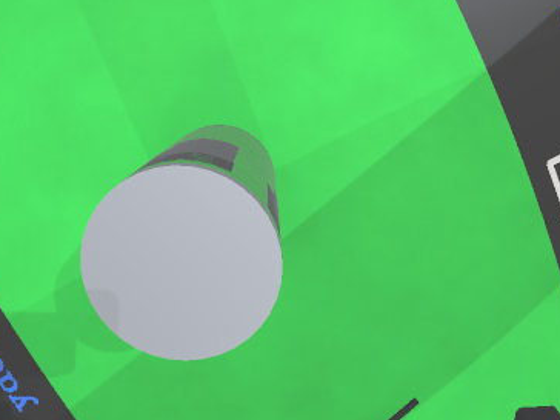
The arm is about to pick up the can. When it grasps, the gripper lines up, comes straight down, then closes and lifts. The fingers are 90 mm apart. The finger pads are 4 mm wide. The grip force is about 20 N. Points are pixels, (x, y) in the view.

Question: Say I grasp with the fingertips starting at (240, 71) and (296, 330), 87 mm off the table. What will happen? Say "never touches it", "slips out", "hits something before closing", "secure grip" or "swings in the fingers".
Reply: slips out
